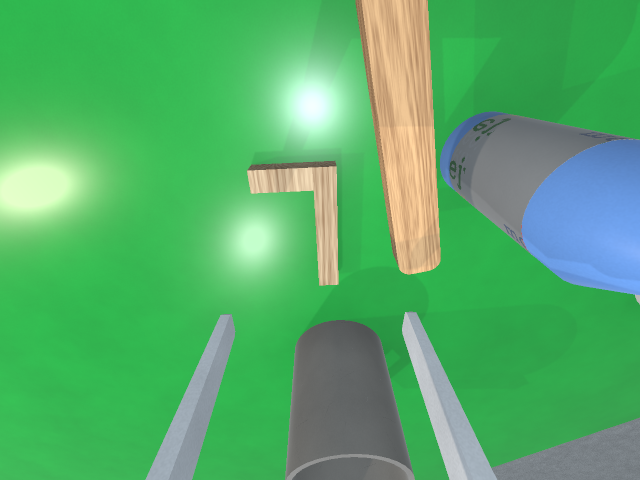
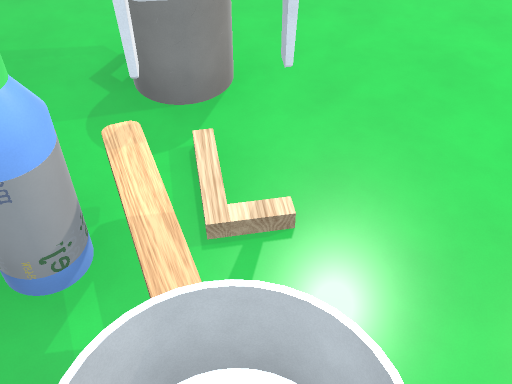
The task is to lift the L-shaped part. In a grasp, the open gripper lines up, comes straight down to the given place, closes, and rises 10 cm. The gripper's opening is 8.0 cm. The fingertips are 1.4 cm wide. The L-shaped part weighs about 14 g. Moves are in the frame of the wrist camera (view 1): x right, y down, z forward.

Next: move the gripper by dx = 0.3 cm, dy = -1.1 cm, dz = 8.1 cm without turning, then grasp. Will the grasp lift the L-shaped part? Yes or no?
Yes

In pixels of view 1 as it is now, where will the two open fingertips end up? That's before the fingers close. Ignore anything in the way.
(269, 277) and (376, 275)
